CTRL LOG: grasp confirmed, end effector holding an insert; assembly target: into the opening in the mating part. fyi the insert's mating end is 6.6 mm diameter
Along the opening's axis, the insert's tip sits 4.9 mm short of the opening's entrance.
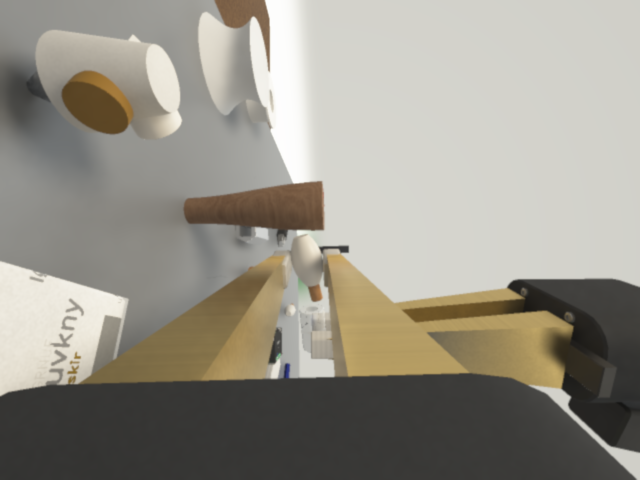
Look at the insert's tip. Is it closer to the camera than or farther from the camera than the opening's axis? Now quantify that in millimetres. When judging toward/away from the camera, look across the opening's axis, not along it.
0.8 mm farther

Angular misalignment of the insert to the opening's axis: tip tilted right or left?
right

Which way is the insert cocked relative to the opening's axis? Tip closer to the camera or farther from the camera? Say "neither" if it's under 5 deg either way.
neither

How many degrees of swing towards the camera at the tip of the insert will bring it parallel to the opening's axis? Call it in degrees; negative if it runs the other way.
-1
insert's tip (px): [317, 299]
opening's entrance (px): [311, 308]
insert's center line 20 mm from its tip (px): [308, 265]
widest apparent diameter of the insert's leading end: 12 px
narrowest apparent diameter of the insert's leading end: 4 px
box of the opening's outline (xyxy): [305, 306, 317, 311]
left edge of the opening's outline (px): [305, 309]
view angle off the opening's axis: 66 deg
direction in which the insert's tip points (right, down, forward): [0.23, 0.95, 0.21]
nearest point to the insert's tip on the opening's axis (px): [310, 300]
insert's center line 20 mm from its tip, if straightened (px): [314, 264]
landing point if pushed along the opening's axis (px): [317, 307]
